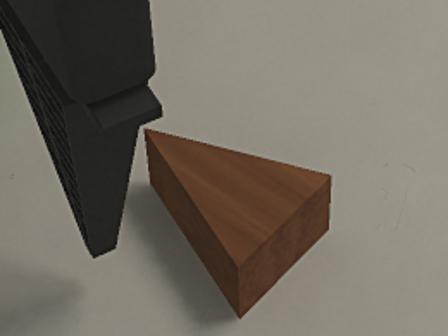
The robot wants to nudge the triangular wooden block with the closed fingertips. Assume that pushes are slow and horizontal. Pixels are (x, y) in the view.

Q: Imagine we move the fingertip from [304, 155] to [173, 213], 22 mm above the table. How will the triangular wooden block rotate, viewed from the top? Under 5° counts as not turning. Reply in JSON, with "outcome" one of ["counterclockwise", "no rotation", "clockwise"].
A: {"outcome": "counterclockwise"}
